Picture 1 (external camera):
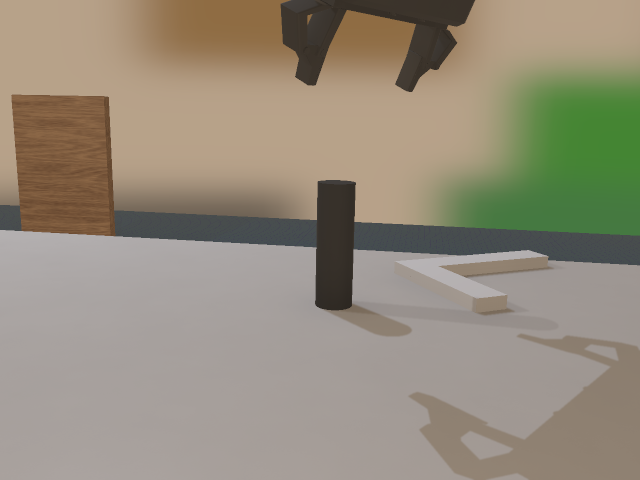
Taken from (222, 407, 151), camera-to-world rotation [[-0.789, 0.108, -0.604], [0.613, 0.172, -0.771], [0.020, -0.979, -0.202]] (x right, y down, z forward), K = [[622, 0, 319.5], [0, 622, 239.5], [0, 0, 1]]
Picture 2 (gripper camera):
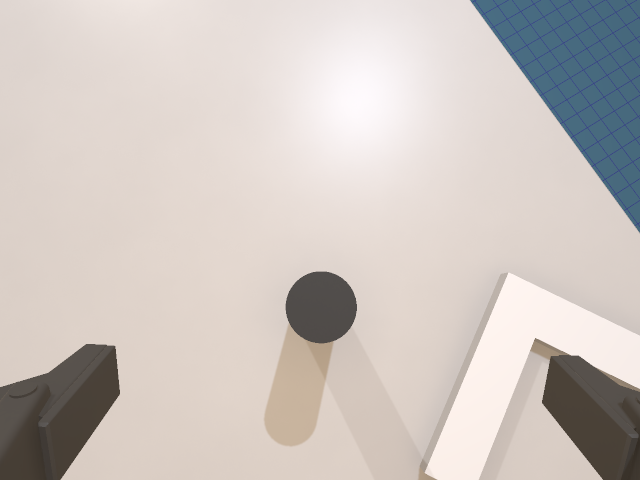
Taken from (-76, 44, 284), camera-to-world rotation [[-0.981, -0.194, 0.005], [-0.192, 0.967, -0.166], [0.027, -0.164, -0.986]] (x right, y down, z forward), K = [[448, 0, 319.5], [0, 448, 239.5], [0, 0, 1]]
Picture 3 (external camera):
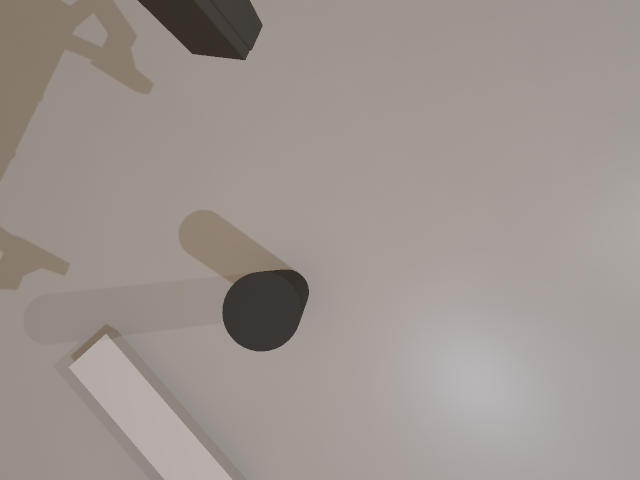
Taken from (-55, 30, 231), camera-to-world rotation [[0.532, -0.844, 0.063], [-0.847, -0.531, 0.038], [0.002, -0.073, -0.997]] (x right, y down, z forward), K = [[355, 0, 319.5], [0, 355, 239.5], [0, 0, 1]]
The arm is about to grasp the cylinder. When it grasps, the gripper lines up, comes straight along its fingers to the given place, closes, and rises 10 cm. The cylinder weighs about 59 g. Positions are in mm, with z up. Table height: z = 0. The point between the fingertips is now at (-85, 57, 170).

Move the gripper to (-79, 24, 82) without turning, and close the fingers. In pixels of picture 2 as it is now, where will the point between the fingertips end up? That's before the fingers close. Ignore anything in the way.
(323, 271)

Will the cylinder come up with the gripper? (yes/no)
yes

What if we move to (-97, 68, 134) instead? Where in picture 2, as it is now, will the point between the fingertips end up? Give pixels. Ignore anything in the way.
(358, 402)

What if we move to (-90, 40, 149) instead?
(355, 310)
